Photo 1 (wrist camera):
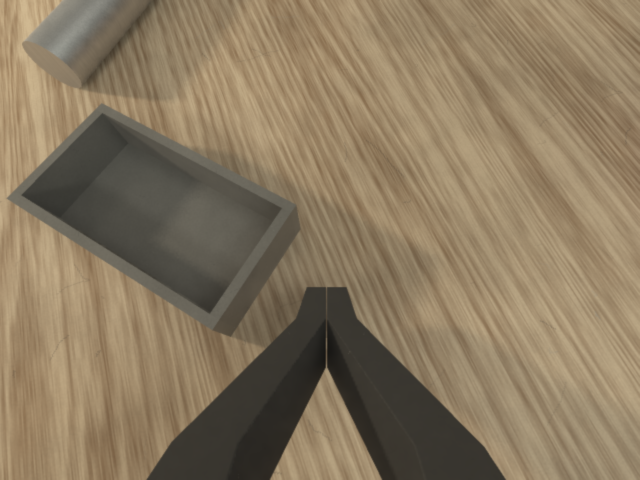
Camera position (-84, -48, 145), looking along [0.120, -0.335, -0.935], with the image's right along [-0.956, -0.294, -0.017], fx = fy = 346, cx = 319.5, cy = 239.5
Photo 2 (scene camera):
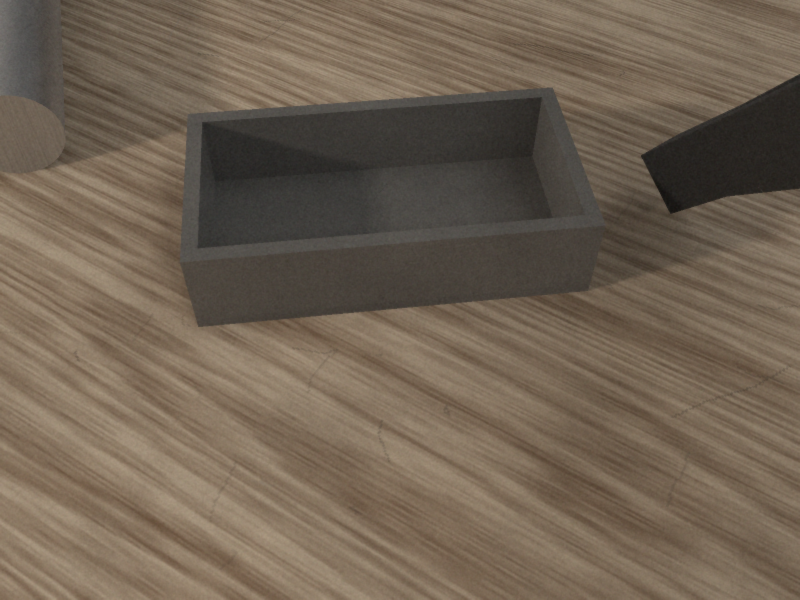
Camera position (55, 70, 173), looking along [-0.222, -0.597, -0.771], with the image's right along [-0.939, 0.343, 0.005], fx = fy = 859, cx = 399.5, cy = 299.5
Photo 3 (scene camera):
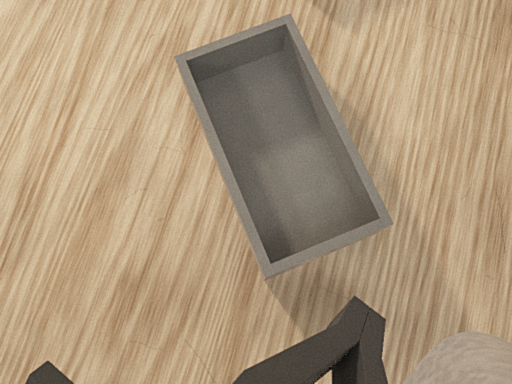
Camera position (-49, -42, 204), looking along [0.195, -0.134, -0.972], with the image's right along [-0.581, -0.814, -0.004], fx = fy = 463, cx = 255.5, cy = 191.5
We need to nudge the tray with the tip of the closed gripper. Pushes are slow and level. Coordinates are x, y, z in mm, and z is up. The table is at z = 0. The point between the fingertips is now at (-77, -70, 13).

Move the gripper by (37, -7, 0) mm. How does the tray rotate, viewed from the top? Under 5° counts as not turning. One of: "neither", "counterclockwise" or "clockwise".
neither

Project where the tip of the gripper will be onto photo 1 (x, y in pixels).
(241, 264)
